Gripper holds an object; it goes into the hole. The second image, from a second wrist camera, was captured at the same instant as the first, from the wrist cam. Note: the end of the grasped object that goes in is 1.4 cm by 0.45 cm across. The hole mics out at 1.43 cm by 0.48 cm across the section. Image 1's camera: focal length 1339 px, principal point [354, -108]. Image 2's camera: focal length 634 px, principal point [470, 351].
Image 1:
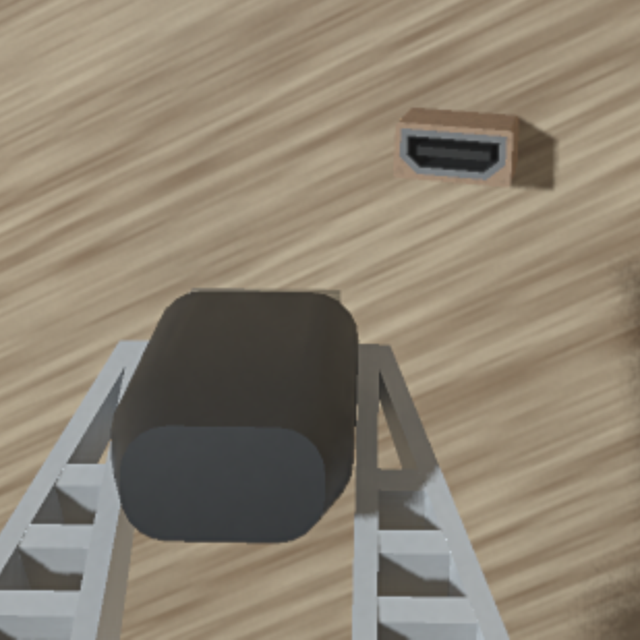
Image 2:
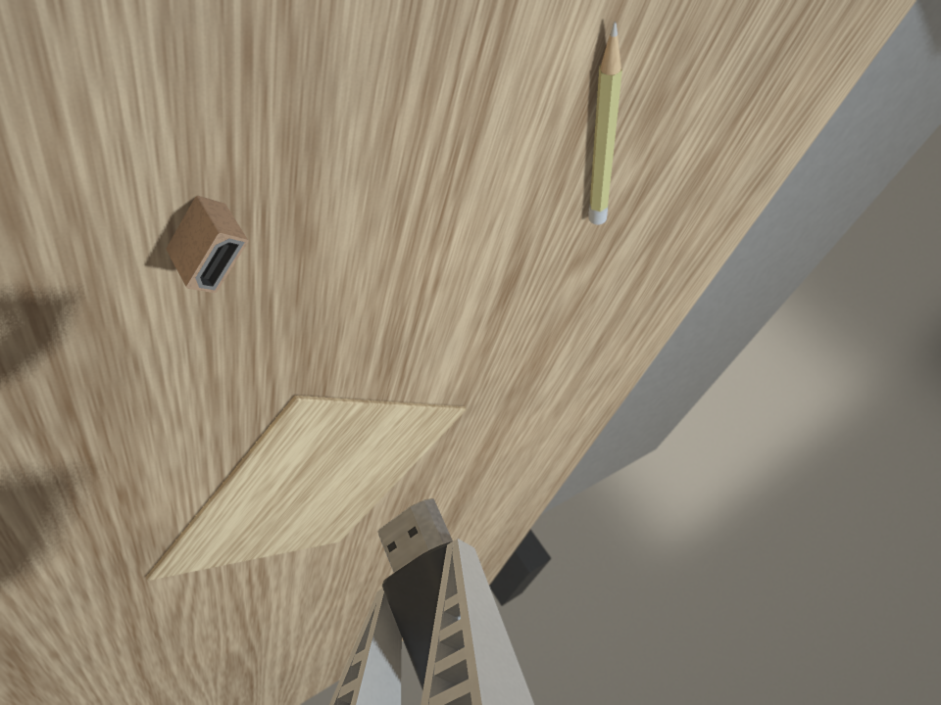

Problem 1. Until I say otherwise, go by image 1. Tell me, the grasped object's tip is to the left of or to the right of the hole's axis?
left
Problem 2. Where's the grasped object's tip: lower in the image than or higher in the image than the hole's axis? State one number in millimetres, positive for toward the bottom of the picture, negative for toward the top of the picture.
-1
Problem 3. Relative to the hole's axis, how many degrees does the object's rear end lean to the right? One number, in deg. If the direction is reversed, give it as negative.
9.6
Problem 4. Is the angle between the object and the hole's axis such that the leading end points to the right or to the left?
left
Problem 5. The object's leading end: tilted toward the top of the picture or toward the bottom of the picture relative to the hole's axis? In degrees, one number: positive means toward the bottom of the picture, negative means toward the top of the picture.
-1.6
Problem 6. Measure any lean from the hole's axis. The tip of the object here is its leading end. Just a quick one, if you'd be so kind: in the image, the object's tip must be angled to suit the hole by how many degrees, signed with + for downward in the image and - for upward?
+1.6°
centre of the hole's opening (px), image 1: [452, 154]
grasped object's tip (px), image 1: [266, 311]
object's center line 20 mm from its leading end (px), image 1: [244, 397]
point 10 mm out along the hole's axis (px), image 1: [444, 167]
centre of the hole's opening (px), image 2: [217, 264]
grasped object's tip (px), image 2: [401, 516]
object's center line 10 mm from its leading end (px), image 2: [422, 566]
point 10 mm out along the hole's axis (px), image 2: [232, 290]
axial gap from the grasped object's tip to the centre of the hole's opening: 83 mm
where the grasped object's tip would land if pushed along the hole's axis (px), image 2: [233, 239]
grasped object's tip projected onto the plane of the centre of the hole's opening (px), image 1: [400, 148]
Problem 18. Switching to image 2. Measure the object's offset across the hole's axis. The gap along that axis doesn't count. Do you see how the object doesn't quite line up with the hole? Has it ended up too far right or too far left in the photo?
It's ended up too far right.
